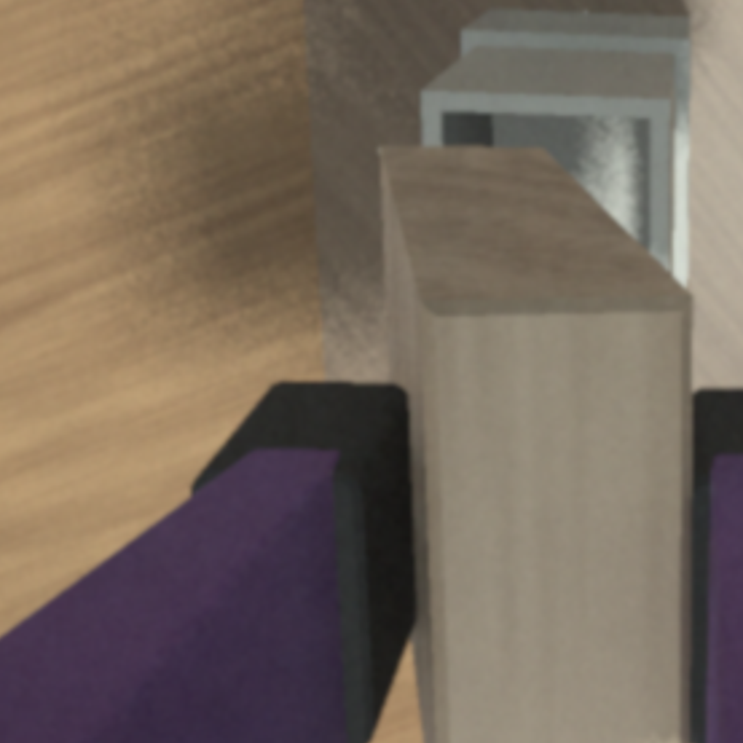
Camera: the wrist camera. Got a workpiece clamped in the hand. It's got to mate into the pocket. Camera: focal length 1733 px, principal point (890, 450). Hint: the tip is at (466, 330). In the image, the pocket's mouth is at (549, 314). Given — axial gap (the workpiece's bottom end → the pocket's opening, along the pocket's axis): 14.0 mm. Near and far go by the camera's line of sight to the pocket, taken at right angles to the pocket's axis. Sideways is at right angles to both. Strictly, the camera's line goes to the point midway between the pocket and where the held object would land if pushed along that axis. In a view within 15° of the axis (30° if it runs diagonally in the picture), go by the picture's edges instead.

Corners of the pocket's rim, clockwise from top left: (440, 110), (651, 117), (649, 501), (453, 499)
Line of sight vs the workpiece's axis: 12.7°
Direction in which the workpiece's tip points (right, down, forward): [-0.30, -0.27, 0.91]
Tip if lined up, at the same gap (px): (539, 346)
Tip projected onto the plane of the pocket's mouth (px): (482, 299)
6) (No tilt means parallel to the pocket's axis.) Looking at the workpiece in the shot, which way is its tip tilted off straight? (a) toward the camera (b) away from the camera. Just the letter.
b
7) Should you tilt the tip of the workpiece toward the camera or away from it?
toward
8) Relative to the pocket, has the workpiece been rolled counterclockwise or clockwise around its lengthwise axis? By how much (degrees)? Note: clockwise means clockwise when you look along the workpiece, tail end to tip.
0.0°
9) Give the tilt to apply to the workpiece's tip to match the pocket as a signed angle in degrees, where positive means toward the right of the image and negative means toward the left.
+9.4°
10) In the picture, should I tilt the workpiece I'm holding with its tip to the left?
No
